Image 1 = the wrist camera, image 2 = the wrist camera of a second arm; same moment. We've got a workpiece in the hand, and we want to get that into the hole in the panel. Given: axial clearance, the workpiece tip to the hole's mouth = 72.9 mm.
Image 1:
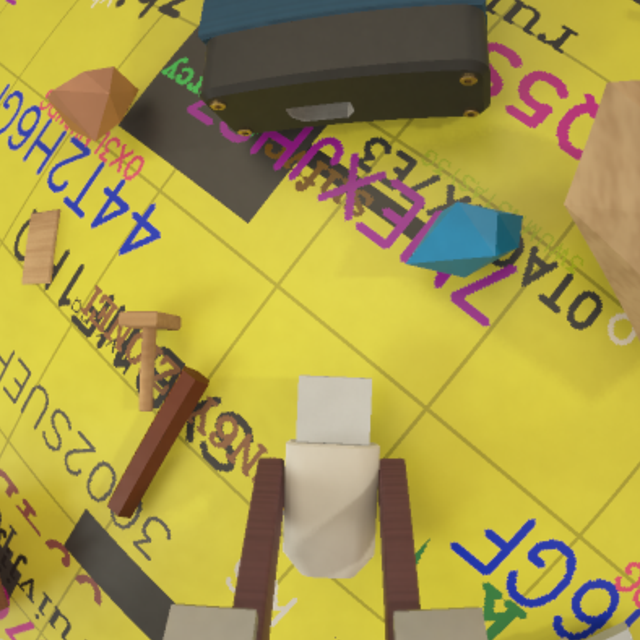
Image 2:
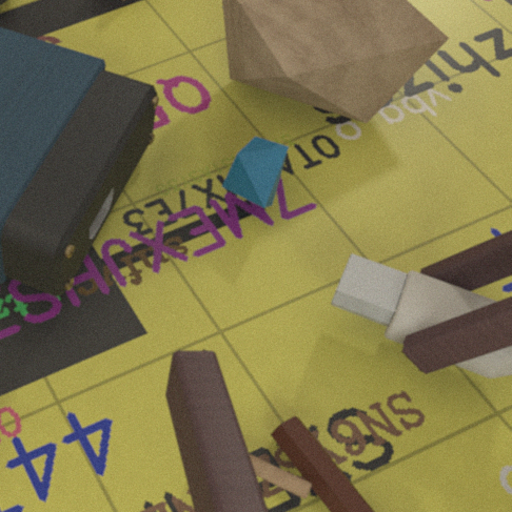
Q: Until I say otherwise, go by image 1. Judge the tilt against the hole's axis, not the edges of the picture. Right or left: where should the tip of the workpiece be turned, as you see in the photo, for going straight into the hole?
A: left
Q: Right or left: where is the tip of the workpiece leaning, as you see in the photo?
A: right
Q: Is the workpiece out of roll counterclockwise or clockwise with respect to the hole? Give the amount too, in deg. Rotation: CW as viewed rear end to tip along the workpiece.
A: 13° clockwise
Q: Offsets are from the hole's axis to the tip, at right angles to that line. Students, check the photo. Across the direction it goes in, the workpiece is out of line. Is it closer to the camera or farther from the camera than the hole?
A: Closer
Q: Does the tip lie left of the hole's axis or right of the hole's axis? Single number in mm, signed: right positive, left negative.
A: 6
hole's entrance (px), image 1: [321, 112]
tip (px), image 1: [336, 376]
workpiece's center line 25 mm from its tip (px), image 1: [331, 477]
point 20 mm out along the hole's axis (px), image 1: [319, 177]
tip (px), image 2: [339, 281]
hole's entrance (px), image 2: [101, 215]
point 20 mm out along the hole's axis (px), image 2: [160, 237]
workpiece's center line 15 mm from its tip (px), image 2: [392, 301]
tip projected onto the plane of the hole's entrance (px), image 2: [109, 197]
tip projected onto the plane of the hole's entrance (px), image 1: [342, 106]
